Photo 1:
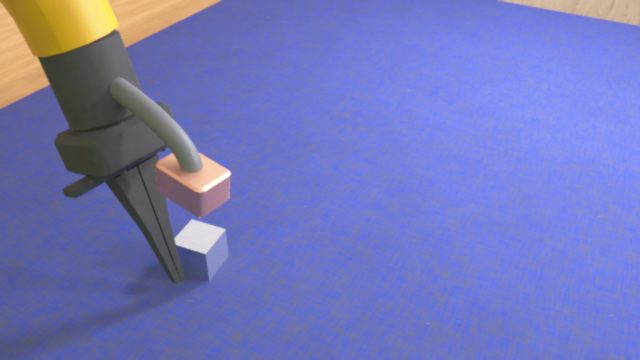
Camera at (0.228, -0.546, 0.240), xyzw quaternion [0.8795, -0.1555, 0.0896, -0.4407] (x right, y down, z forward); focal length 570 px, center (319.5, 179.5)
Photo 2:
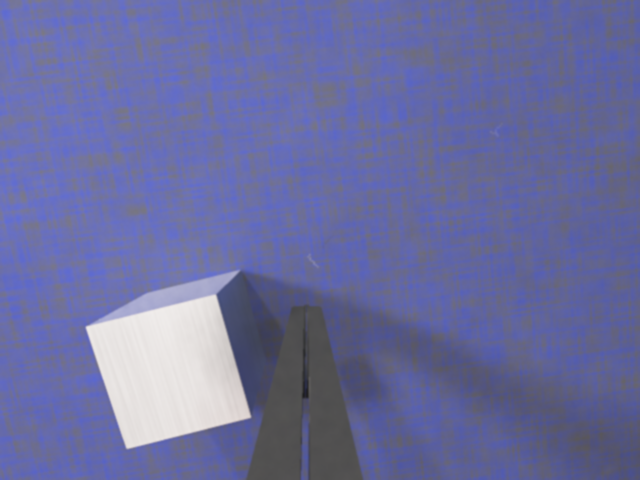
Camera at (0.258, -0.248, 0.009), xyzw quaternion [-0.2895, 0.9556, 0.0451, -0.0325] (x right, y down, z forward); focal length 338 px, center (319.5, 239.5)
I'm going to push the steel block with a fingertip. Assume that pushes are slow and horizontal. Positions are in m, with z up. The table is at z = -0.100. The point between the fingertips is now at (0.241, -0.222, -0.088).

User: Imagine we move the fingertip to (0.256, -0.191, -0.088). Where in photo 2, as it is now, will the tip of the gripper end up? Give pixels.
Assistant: (205, 367)

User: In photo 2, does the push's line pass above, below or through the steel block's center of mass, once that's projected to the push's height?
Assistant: Below it

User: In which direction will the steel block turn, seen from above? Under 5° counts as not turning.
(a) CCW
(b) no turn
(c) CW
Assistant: c
